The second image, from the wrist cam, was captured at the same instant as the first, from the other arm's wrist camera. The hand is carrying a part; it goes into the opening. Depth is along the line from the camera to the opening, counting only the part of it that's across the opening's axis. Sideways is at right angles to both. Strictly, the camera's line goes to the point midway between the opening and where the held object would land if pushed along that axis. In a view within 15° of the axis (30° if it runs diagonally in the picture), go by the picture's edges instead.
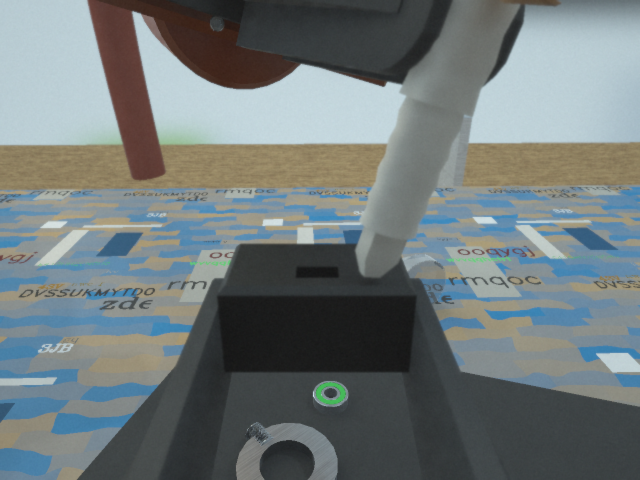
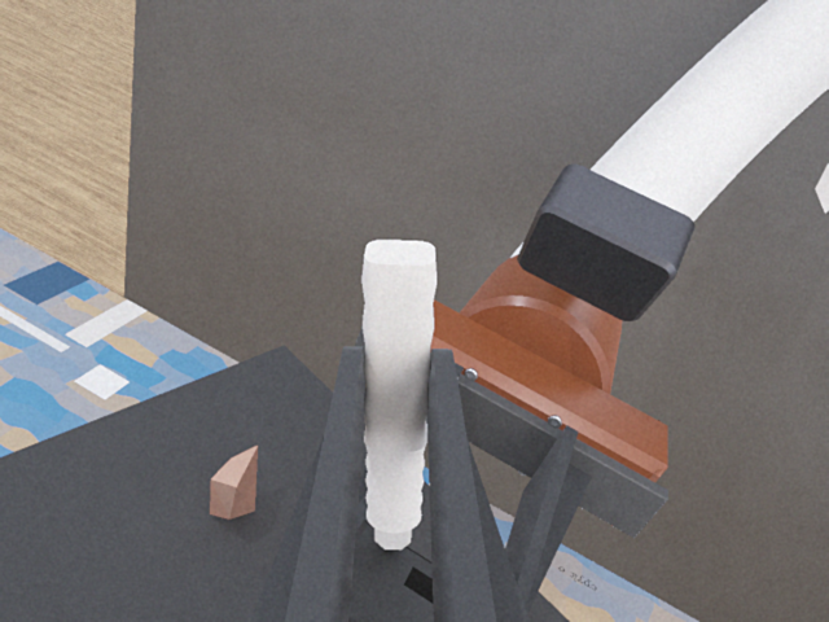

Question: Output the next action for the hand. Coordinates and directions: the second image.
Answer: Tilt the part's rear end 17° right, pivoting on its tip. Turn it 23° clockwise, as seen from its rear end. Shift the part 11.0 mm right and 3.1 mm towards the camera. Then guide it straight in.

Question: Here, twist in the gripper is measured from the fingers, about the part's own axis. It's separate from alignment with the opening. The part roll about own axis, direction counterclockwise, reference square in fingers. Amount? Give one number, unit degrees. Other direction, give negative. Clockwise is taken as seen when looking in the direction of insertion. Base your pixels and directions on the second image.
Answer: -2
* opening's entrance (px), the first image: [317, 272]
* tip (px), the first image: [369, 274]
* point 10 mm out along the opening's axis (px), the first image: [317, 229]
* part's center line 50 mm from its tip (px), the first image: [469, 18]
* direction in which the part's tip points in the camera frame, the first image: [-0.29, 0.88, 0.37]
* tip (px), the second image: [393, 545]
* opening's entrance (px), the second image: [425, 586]
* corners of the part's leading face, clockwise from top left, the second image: [385, 541], [401, 542], [401, 549], [384, 549]
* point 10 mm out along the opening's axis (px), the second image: [439, 564]
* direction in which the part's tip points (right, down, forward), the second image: [-0.03, 0.86, 0.52]
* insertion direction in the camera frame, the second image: [-0.29, 0.76, 0.59]
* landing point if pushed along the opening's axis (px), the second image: [391, 548]
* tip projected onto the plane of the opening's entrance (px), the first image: [369, 280]

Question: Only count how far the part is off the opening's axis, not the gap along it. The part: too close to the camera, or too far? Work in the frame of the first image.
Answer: Too close
